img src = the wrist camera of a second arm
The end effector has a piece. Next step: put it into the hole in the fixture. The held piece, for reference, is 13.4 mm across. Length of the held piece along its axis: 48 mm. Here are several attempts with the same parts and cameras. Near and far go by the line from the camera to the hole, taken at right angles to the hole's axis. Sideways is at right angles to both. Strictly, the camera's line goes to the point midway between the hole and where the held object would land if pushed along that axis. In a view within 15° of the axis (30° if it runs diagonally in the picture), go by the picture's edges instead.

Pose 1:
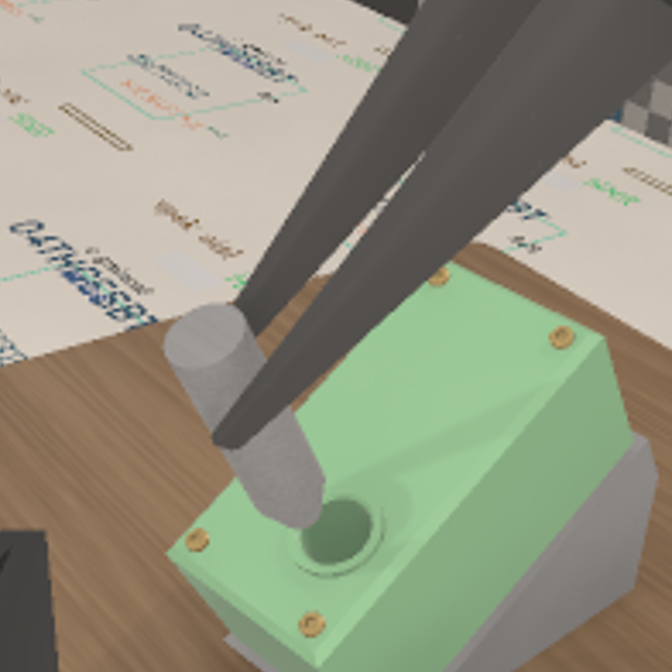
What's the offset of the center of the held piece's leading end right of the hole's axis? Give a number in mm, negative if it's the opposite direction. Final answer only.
-3
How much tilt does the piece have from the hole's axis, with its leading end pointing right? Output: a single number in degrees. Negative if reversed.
-3
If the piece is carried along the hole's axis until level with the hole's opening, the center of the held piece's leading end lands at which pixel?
[327, 551]
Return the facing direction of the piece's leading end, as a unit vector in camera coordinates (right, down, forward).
[0.30, 0.61, 0.74]

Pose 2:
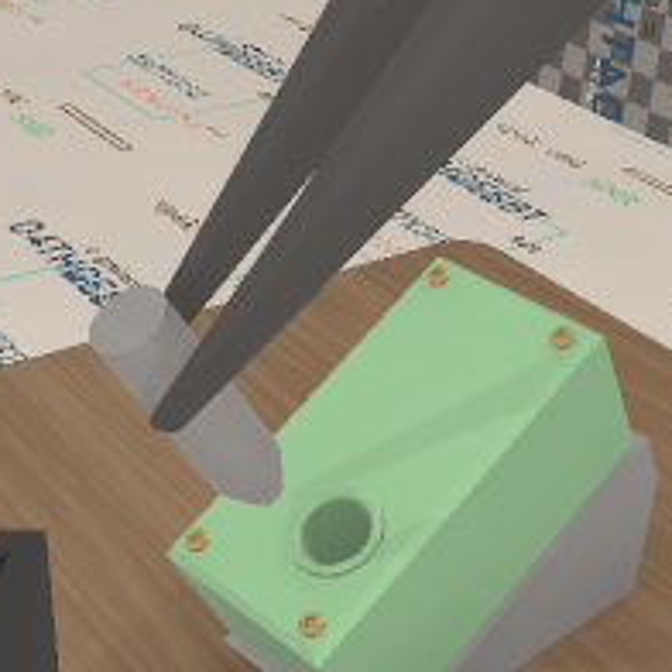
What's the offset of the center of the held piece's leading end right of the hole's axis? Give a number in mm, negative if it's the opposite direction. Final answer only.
-6
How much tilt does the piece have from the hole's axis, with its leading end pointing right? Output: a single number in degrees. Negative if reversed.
+4
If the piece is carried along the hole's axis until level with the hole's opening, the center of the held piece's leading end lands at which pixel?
[305, 548]
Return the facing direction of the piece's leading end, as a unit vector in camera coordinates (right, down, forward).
[0.40, 0.56, 0.72]

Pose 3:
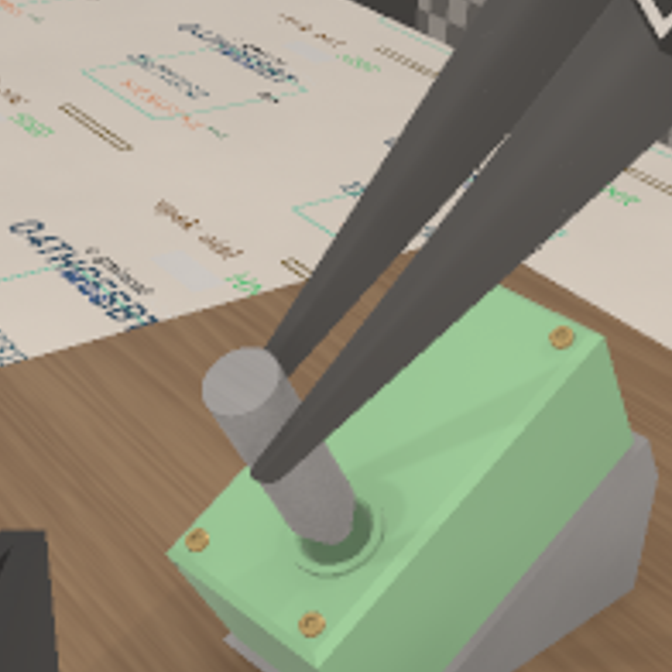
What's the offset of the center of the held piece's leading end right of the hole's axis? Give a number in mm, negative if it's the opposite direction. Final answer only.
0
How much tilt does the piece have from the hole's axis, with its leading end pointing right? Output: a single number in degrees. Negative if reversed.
0
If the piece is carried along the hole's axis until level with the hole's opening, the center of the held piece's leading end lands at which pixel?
[334, 529]
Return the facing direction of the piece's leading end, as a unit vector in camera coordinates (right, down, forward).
[0.31, 0.54, 0.78]

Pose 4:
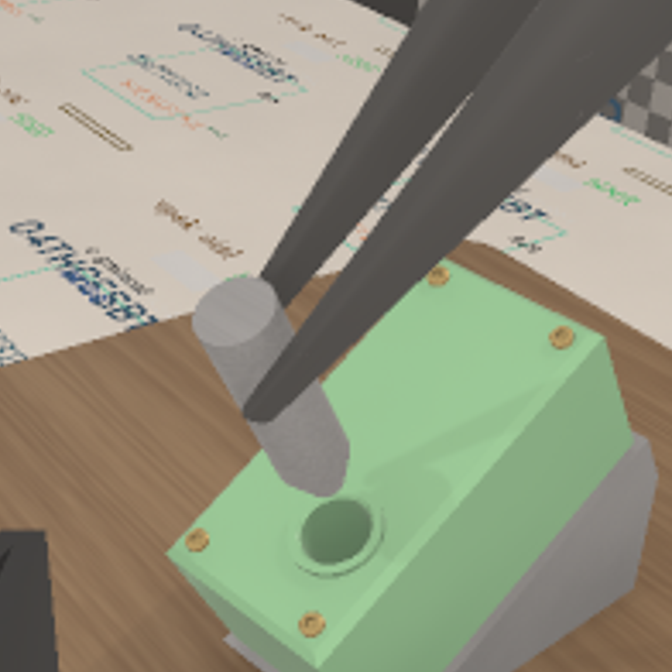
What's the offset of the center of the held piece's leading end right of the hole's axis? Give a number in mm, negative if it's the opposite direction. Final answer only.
+3
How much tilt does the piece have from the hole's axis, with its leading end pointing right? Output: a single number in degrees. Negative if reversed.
-2
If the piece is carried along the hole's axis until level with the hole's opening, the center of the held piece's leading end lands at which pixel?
[356, 529]
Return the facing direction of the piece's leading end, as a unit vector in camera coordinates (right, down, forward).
[0.28, 0.55, 0.78]

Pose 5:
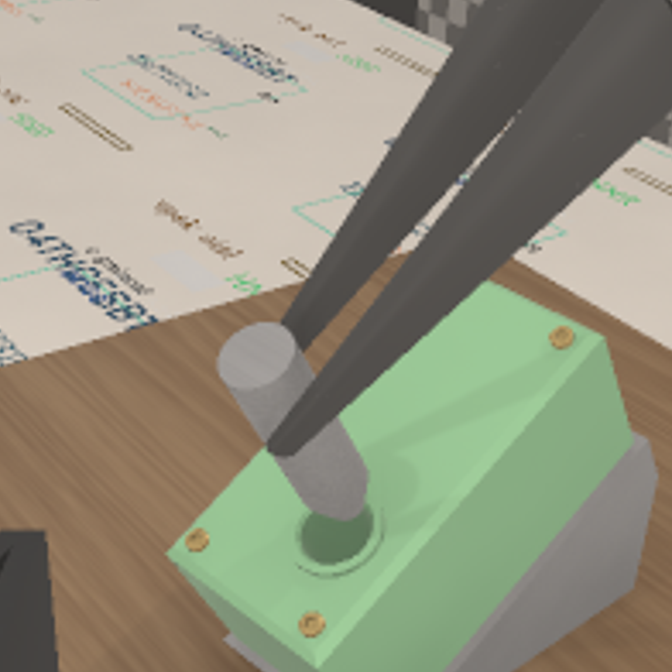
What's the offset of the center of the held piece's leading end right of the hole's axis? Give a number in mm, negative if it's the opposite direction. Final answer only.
+4
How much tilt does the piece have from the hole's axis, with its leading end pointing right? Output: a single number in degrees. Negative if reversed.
0
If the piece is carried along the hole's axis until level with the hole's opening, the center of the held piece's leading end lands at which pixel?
[347, 505]
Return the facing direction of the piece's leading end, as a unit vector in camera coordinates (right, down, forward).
[0.31, 0.54, 0.78]

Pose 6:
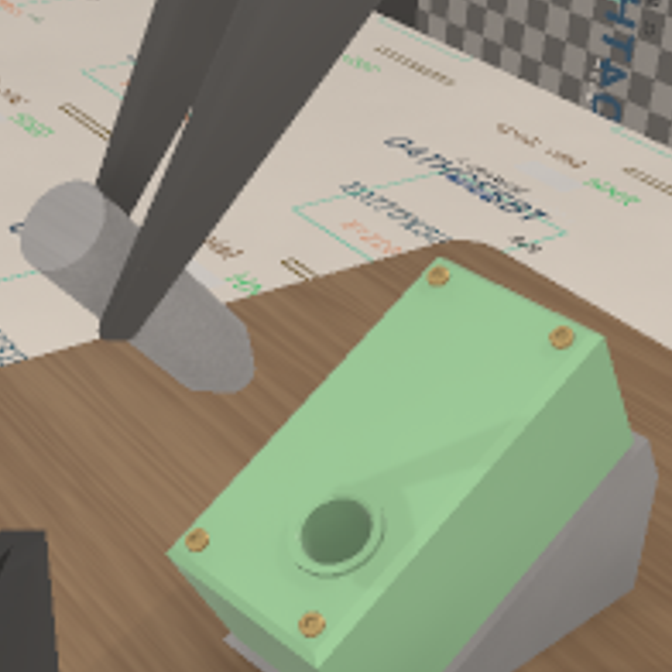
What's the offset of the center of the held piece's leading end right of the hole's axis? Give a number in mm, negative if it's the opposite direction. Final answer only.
0
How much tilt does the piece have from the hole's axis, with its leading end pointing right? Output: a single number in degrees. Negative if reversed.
+11
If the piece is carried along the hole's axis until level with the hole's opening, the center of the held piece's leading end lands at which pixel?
[335, 528]
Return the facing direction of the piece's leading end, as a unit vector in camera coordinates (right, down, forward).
[0.42, 0.36, 0.83]

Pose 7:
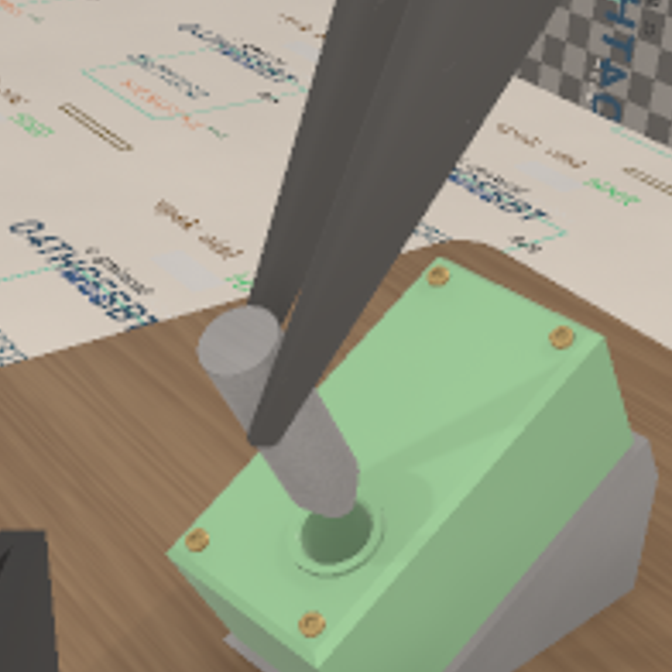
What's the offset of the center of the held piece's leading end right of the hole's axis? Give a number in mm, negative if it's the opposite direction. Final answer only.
+3
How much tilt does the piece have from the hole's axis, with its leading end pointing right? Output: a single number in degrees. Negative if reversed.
0
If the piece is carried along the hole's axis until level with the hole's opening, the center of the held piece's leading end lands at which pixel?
[355, 530]
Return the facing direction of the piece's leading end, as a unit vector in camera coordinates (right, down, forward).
[0.32, 0.55, 0.77]

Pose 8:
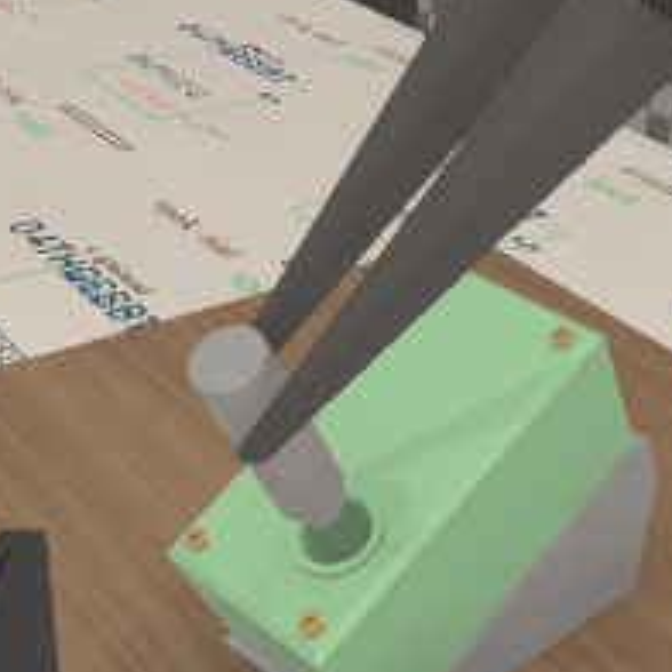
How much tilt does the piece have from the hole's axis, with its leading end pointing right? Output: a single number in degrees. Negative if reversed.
0
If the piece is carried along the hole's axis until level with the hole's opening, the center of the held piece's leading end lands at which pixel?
[334, 528]
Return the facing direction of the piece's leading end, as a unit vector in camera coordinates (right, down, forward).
[0.31, 0.54, 0.78]
